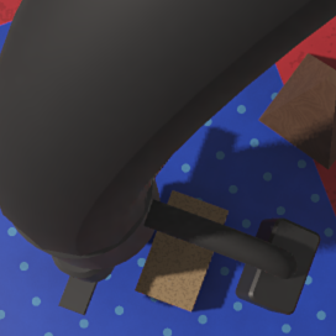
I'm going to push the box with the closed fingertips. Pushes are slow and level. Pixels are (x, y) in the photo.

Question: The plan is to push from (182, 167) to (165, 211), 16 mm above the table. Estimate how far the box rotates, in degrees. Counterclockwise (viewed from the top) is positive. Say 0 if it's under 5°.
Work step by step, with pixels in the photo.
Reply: In the photo, it goes mostly down.
The center of mass is at (182, 251).
The push's line passes left of the center of mass.
Pushing down, left of the center of mass, turns it counterclockwise.
Answer: 12
